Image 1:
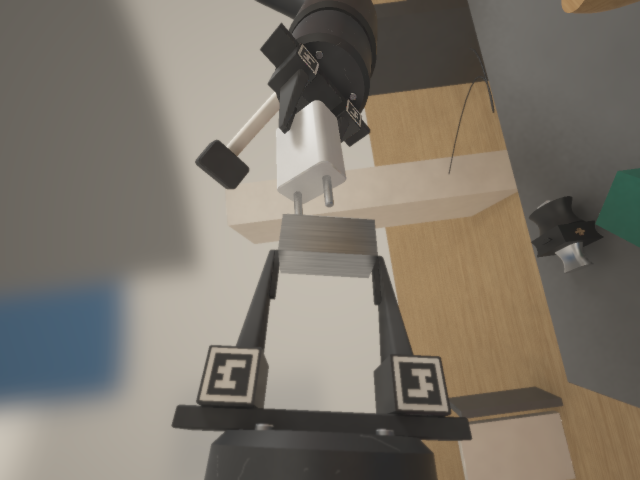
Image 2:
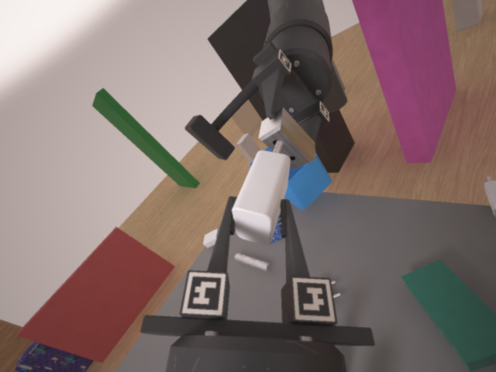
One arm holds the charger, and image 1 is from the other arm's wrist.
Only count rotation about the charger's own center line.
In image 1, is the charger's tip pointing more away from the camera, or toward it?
Toward
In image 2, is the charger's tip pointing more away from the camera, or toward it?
Away
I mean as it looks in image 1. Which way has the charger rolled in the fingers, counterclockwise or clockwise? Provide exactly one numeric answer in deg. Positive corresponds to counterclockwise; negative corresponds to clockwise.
-6
